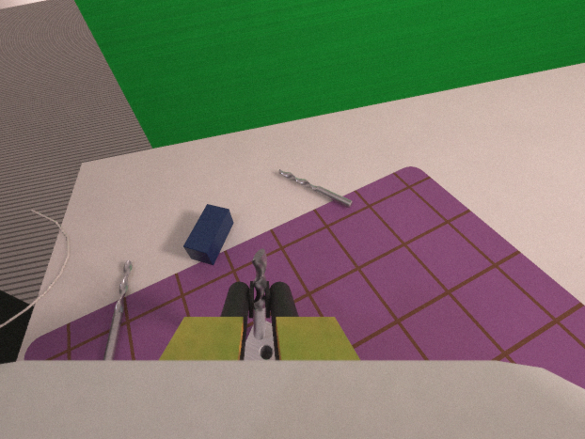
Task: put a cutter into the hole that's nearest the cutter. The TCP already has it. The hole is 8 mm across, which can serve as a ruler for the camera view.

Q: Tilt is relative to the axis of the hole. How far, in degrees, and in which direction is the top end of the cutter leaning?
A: 7° to the right

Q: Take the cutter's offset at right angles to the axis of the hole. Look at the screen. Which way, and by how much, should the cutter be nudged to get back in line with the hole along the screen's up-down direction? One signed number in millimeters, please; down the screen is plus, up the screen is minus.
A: +7.8 mm

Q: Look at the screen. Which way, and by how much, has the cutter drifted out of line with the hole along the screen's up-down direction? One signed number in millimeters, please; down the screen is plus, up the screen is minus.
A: -7.8 mm

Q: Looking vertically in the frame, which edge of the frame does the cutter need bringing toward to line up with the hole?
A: The bottom edge

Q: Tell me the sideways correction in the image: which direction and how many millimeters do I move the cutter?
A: Right, 3.0 mm

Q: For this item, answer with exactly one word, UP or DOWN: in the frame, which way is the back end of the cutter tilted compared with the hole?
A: UP
